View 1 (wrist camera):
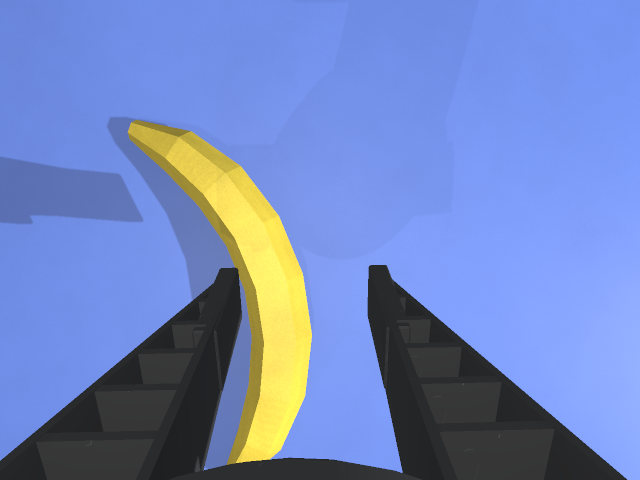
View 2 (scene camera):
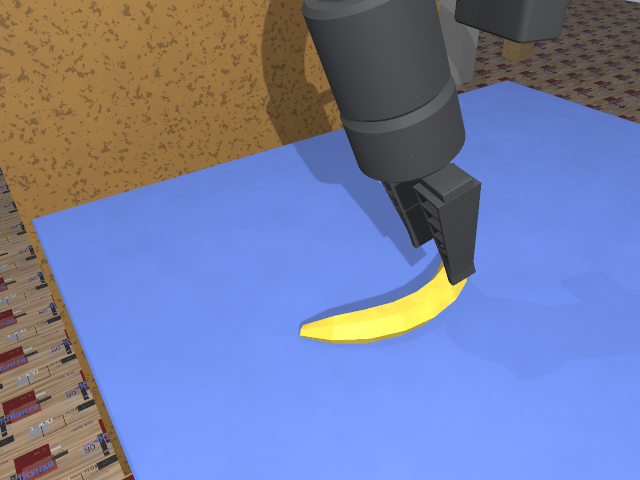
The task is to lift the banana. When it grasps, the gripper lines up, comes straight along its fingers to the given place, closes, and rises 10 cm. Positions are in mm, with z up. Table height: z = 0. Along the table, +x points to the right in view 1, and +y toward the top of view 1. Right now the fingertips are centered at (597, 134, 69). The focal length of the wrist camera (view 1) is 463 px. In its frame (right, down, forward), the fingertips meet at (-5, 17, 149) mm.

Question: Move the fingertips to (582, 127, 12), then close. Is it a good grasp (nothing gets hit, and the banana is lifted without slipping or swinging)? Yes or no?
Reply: Yes

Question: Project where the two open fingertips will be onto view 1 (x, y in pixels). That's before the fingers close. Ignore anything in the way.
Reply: (226, 291) and (319, 289)

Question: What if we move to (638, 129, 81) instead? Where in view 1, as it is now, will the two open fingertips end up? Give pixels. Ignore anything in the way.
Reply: (371, 313) and (508, 310)

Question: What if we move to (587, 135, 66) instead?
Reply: (209, 289) and (334, 287)

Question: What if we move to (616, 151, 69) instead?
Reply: (297, 240) and (424, 238)

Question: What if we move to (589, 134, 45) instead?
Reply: (227, 284) and (337, 282)

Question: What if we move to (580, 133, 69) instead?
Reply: (185, 295) and (312, 293)

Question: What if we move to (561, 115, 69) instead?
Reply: (126, 350) and (254, 347)
